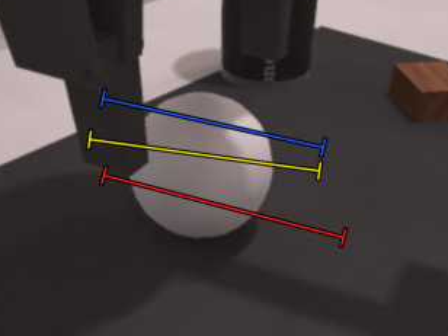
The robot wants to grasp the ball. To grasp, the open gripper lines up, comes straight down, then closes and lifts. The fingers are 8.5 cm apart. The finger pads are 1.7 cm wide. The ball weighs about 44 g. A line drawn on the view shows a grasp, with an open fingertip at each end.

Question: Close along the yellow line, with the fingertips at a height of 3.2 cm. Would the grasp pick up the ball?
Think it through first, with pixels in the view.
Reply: Open fingertips: (89, 139) and (319, 170)
Way in: clear.
The fingers overlap it by 2.0 cm from their tips.
Width at the pads: 4.9 cm
Once gripped, the pads press on it about 10° from head-on.
Weight: about 44 g
Center of mass: (201, 166), 0.2 cm horizontally from the middle of where it's gripped
The pads can hold that.
Answer: Yes.
